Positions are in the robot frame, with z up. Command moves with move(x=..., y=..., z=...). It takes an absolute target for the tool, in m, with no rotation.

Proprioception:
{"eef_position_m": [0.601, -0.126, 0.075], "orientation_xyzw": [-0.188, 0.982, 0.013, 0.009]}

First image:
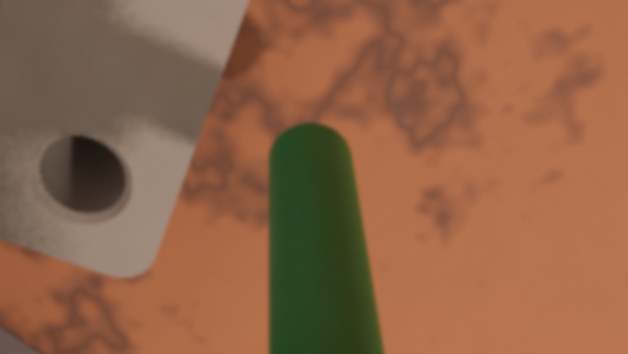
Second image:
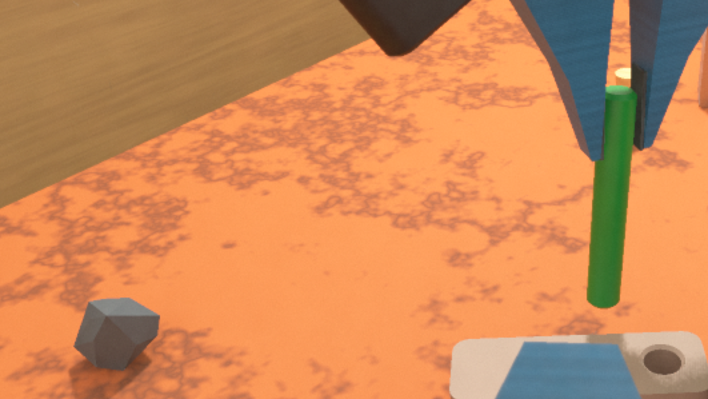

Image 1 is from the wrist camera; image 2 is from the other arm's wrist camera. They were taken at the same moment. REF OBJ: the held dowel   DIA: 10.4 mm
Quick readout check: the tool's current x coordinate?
0.601 m
